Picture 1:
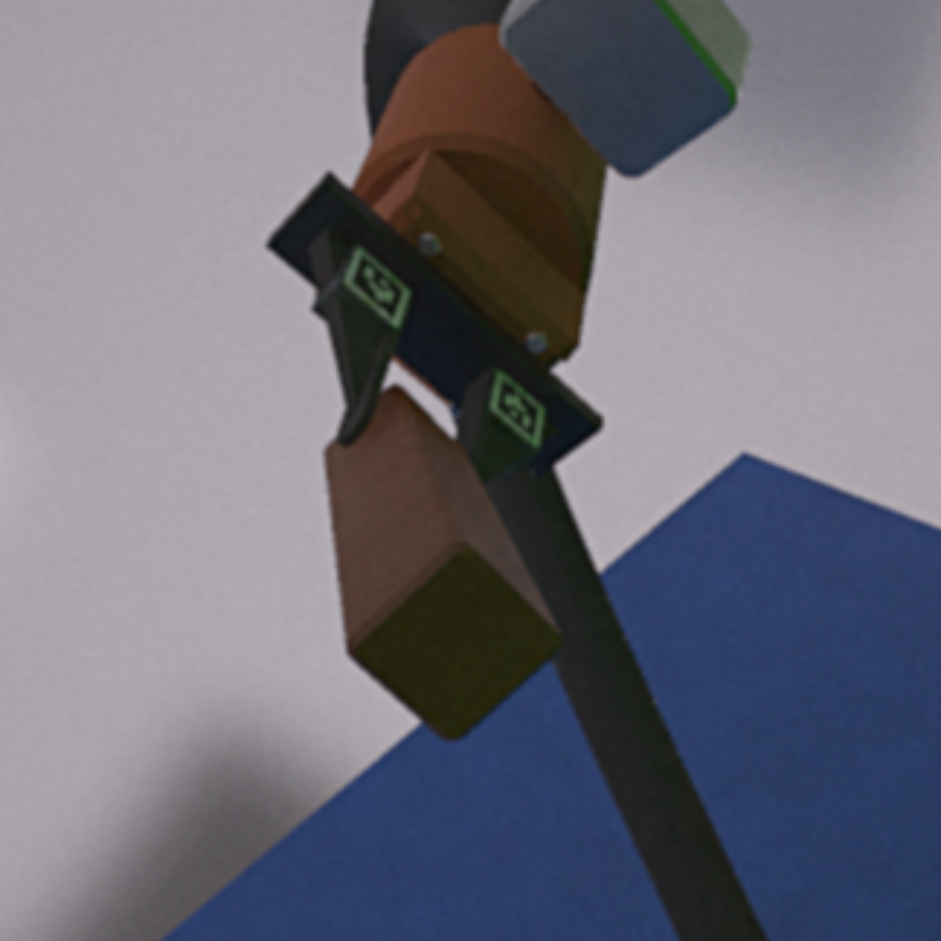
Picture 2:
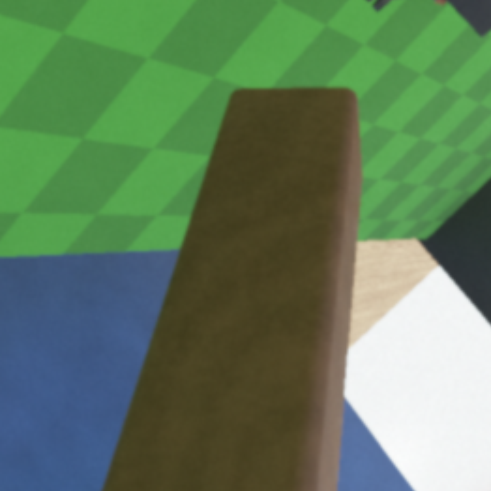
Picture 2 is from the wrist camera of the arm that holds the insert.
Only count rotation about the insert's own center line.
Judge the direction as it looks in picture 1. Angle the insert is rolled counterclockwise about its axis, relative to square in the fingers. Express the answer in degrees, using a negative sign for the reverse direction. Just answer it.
-6
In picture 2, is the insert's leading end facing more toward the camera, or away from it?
Away
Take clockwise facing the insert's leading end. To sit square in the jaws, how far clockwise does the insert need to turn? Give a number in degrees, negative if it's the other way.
-6
